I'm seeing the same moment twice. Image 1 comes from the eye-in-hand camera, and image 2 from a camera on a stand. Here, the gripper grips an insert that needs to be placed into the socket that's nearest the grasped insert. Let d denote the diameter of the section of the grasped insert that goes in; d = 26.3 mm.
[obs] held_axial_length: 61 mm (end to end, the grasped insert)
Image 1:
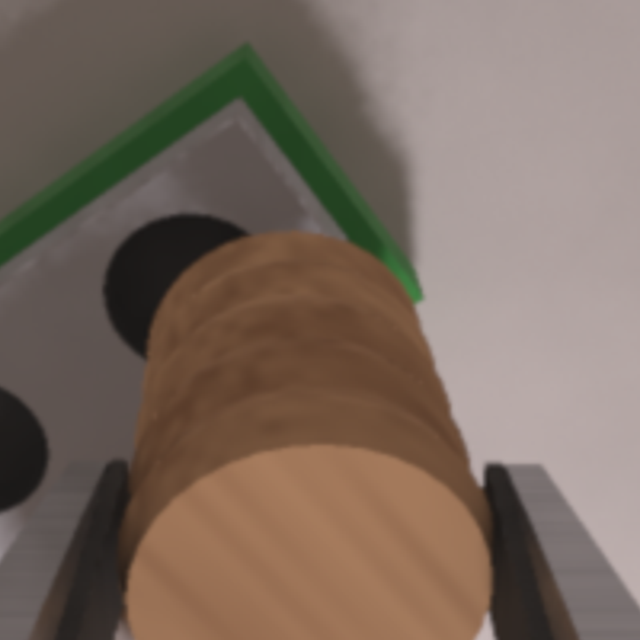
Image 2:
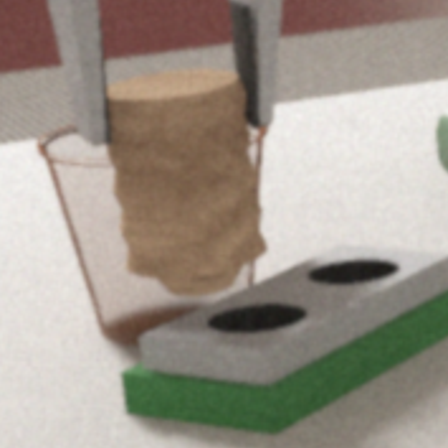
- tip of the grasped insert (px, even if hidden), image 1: (284, 330)
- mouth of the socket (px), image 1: (192, 295)
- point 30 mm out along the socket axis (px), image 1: (176, 387)
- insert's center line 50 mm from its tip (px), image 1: (304, 533)
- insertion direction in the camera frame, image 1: [-0.04, -0.40, 0.92]
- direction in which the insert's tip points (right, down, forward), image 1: [-0.08, -0.39, 0.92]
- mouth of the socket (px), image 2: (257, 318)
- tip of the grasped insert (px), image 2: (202, 286)
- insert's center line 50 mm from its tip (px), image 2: (175, 120)
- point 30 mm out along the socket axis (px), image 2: (246, 221)
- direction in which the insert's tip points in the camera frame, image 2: [0.07, 0.94, 0.33]
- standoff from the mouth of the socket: 12.6 mm
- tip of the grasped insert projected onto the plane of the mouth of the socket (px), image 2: (207, 327)
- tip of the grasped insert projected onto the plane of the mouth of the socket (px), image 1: (283, 295)
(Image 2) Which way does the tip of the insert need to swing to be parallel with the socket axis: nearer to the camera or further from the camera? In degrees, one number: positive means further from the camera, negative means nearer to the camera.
-0.6
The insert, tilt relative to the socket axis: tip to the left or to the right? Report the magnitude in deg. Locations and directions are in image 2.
right, 2.1 degrees
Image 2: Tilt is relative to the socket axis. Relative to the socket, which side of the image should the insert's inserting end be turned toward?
Left
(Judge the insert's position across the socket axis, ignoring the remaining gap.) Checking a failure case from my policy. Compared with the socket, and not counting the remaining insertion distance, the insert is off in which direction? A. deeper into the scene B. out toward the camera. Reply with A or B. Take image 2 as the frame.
B
